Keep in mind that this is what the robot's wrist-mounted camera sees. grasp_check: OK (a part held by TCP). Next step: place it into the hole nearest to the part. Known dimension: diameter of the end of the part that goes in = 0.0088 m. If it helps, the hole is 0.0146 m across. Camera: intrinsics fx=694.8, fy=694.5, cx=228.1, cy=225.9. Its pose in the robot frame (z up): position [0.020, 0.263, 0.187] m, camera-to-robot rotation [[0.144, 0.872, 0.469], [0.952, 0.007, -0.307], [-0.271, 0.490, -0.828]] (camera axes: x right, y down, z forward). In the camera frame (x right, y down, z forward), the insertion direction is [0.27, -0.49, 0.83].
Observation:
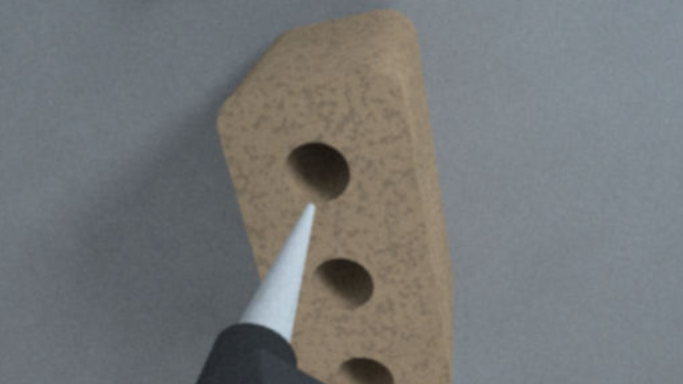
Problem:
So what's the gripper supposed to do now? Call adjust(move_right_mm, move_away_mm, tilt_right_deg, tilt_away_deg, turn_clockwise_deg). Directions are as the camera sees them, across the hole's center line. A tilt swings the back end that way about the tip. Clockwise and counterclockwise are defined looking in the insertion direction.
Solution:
adjust(-1.3, 0.7, 0, 0, 0)
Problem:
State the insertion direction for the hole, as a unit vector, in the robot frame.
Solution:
[0.00, 0.00, -1.00]
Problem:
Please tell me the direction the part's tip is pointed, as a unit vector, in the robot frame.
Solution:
[0.00, 0.00, -1.00]
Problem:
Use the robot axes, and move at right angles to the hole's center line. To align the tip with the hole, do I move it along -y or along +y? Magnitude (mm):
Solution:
1.5 mm -y
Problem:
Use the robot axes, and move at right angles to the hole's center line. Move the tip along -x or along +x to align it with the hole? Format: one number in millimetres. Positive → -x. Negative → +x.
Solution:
-0.1
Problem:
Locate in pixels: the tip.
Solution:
(310, 207)
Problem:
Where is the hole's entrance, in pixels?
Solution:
(316, 173)
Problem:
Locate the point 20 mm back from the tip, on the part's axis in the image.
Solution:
(290, 261)
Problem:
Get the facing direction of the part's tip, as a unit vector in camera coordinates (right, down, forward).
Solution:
[0.27, -0.49, 0.83]
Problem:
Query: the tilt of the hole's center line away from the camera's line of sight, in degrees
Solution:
27
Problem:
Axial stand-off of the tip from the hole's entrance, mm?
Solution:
16.1 mm
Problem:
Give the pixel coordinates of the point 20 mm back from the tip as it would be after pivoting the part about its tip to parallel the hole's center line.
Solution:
(290, 261)
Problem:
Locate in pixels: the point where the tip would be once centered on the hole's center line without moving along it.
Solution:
(303, 207)
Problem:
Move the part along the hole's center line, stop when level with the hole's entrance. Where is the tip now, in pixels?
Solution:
(323, 172)
